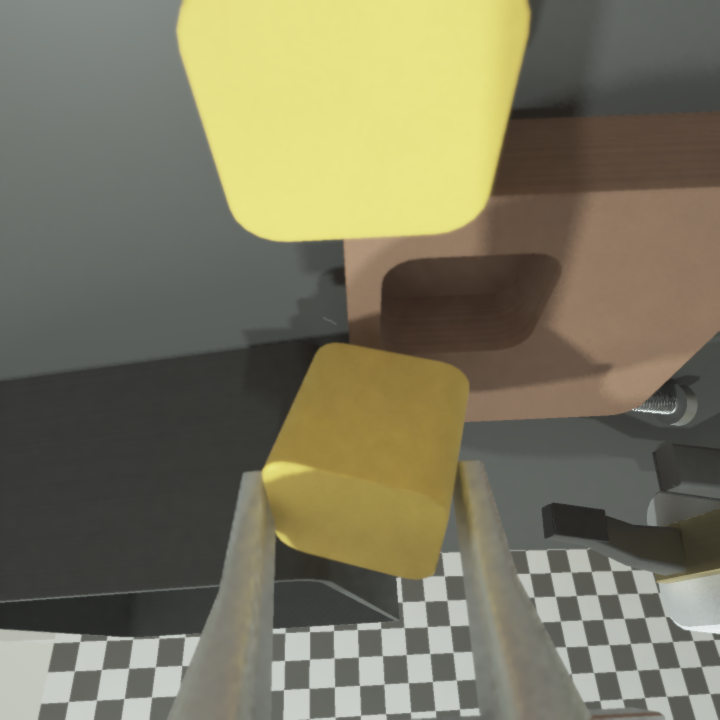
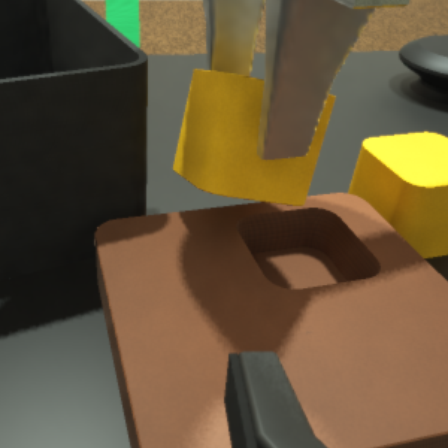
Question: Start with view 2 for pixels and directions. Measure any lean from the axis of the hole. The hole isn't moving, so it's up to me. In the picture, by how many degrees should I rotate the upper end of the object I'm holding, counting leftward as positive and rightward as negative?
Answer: 4.4°
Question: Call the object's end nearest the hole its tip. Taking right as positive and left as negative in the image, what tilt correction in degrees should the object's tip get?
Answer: 4.4°
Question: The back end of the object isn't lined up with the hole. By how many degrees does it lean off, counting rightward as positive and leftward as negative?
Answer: +4.4°
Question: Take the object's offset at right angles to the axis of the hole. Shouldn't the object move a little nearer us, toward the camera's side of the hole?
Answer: Yes
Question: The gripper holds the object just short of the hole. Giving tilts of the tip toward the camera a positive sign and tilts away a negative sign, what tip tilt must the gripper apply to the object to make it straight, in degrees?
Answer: -22.3°
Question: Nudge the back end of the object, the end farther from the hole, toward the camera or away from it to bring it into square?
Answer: Toward the camera
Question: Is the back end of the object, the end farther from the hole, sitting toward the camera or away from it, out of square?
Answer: Away from it
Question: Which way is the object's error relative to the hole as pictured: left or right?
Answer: Left
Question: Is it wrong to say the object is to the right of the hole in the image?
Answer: Yes
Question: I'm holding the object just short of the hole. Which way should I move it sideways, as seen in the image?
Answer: Right.
